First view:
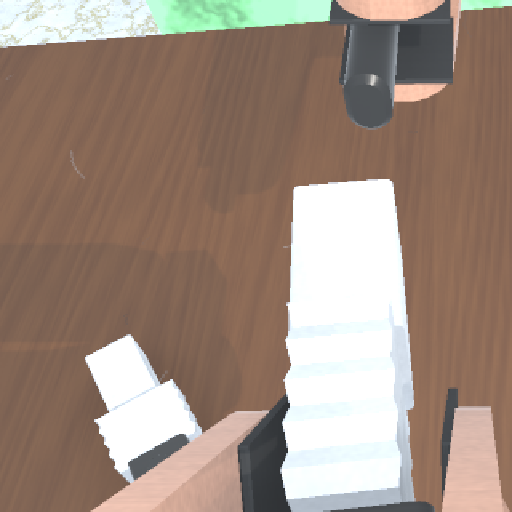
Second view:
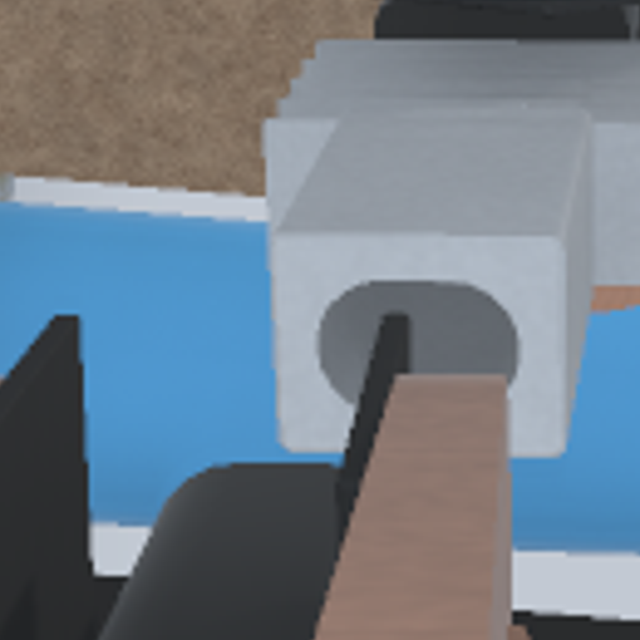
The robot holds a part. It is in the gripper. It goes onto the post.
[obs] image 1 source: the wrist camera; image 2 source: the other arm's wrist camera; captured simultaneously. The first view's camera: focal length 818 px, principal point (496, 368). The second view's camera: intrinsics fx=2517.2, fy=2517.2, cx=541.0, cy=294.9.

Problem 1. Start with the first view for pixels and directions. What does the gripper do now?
Tilt the part's tail end 5 deg left and 5 deg farther from the camera, pivoting on its leading end. Shift the part 0.6 mm right and 3.7 mm farther from the camera. Then guide it straight on.

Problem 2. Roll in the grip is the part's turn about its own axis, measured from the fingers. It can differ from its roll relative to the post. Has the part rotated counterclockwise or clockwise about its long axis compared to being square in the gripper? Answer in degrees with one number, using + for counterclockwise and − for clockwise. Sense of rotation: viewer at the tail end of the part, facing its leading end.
0
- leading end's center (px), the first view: (350, 227)
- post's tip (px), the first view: (367, 106)
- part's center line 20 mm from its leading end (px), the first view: (354, 344)
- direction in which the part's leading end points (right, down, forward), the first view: [-0.13, -0.78, 0.62]
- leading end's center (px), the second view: (418, 349)
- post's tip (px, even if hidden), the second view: (285, 541)
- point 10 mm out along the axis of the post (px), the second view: (309, 465)
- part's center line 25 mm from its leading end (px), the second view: (469, 201)
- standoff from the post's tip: 29.2 mm
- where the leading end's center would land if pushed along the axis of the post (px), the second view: (378, 537)
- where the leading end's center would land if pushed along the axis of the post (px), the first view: (365, 86)

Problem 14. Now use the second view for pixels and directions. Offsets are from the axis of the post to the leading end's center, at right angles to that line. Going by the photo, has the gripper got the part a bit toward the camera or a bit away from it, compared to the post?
A bit toward the camera, 1.1 mm.

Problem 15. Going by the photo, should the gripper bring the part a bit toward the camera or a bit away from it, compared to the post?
A bit away from the camera, 1.1 mm.

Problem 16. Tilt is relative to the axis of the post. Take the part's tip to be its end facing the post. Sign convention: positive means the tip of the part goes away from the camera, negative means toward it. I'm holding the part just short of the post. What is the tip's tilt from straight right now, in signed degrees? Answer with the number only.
7
